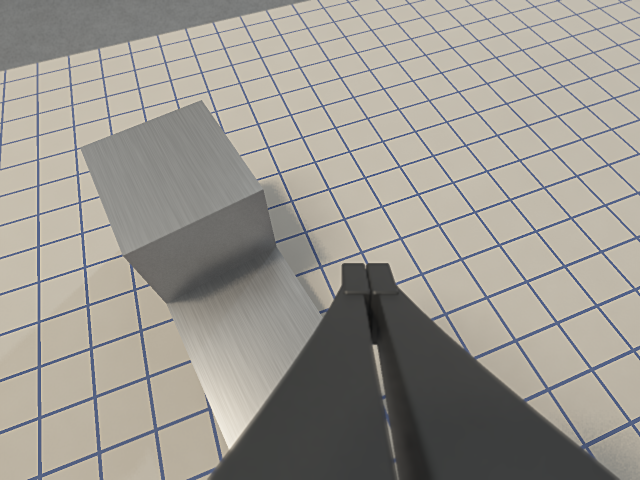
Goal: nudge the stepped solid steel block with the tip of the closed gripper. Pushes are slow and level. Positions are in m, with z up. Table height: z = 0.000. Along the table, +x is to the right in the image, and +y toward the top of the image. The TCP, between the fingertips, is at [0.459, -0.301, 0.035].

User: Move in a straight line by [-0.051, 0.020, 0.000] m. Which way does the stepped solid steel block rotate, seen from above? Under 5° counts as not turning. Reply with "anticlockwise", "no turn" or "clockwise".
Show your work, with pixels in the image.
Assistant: The push goes from [364, 286] to [206, 231].
In the image, it goes mostly left.
The center of mass is at [212, 252]. Projected to the push's height, it's at [200, 229].
The push's line passes through the center of mass.
Pushing left, through the center of mass, slides it with almost no turn.
Answer: no turn
